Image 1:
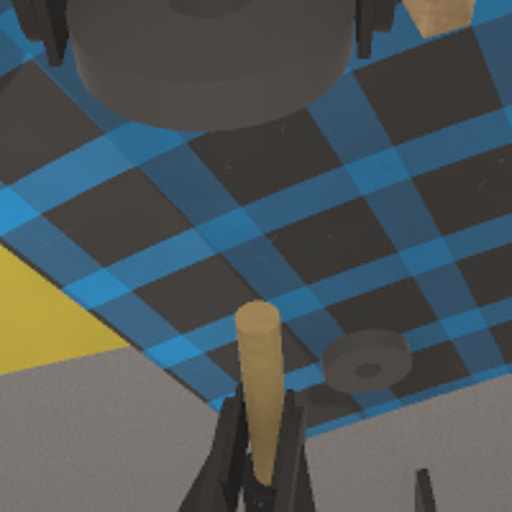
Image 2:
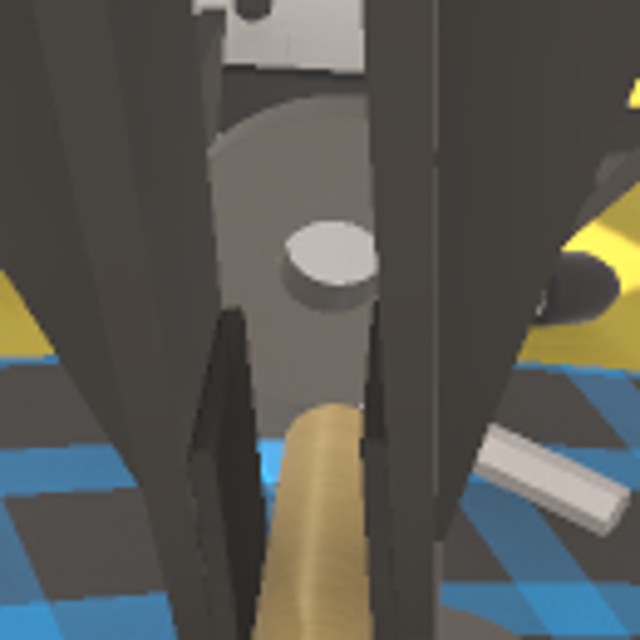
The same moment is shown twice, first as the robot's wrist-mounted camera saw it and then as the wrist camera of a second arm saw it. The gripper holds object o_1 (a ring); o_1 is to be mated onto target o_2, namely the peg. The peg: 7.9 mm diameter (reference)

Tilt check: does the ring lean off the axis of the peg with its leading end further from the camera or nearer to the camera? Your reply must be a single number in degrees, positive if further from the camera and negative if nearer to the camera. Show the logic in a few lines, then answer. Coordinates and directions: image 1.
If it were straight, the ring would be seen about 59° from end-on
It's seen about 51° from end-on
Its tail end leans 59 - 51 = 8° nearer to the camera, so its leading end points further from the camera
Final answer: +8
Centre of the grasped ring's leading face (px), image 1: (214, 40)
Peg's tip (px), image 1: (257, 317)
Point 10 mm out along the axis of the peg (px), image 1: (253, 278)
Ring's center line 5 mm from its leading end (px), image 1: (211, 11)
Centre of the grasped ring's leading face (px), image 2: (332, 267)
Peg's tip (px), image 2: (333, 448)
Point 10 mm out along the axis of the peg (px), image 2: (337, 408)
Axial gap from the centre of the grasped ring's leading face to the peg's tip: 57.0 mm
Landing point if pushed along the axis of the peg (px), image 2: (306, 446)
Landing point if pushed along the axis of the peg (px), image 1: (244, 317)
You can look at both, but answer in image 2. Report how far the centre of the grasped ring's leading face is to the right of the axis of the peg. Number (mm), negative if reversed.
-2.2
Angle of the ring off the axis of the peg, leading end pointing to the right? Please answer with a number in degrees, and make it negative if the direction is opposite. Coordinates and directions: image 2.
-2
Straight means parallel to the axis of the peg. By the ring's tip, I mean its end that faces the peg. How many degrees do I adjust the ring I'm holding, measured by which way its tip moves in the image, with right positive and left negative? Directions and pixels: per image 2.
2°
